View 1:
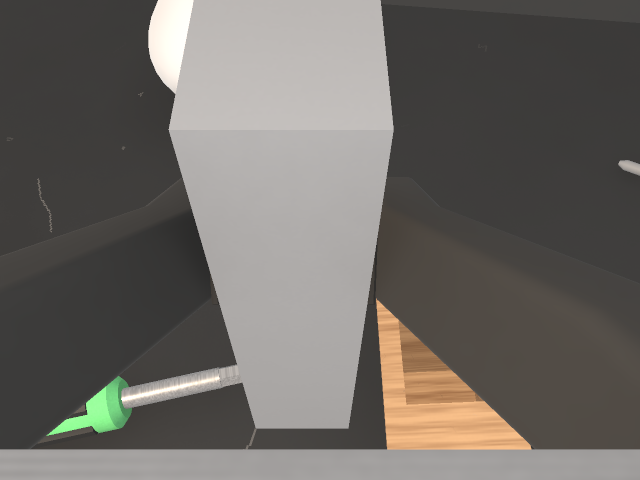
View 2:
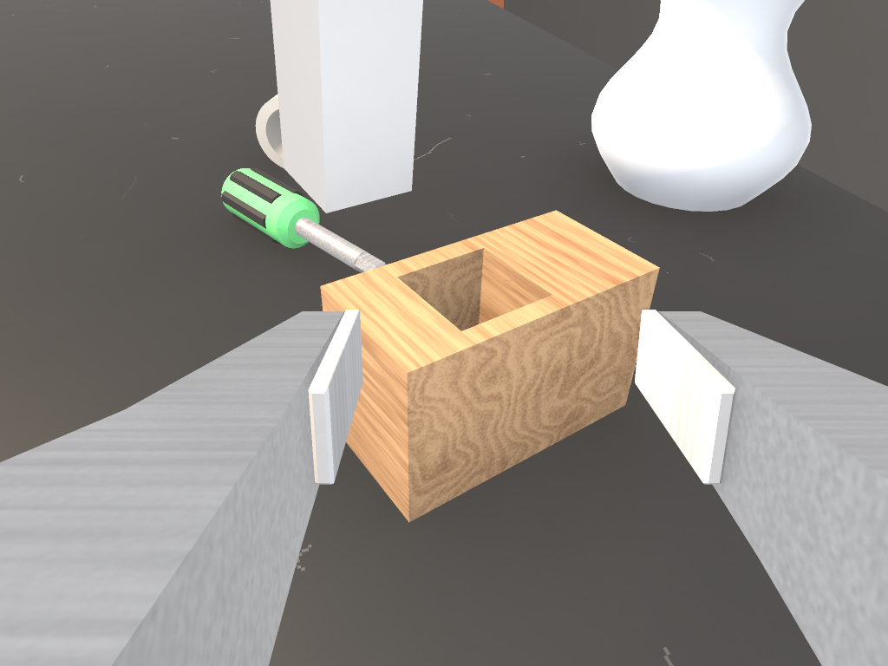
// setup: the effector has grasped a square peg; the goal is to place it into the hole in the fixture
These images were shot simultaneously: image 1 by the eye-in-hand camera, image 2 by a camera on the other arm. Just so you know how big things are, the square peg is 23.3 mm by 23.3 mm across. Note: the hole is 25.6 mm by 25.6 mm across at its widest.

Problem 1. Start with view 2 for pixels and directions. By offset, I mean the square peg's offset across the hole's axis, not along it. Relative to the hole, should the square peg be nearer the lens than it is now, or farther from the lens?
Nearer
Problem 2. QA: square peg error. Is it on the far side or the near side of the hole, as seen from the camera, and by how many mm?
Far side, 28 mm
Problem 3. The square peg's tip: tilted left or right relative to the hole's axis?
Left
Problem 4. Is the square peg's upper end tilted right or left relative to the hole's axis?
Right
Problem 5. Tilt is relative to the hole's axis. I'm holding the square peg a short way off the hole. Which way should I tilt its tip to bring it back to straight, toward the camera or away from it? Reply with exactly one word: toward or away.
toward
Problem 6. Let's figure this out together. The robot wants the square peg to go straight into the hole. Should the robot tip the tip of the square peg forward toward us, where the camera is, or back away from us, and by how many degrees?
Forward toward us, 6 degrees.
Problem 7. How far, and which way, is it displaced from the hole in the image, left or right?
30 mm left
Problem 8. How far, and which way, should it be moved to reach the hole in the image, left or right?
30 mm right
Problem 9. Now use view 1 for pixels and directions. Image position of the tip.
x=302, y=383
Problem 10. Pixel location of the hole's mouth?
x=447, y=358
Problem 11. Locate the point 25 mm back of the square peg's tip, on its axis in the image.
x=300, y=344
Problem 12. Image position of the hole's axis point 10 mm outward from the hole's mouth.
x=449, y=344
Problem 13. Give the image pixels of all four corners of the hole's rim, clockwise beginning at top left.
x=398, y=320, x=485, y=315, x=501, y=400, x=406, y=404
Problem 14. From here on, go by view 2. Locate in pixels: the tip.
x=347, y=179
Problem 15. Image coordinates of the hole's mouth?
x=473, y=285
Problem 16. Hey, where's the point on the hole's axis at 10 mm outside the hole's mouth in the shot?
x=475, y=247
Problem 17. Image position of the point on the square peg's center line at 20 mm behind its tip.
x=346, y=101
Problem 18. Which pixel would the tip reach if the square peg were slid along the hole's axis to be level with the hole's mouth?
x=350, y=228
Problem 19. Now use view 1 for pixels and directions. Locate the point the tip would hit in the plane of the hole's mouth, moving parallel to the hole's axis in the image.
x=309, y=400
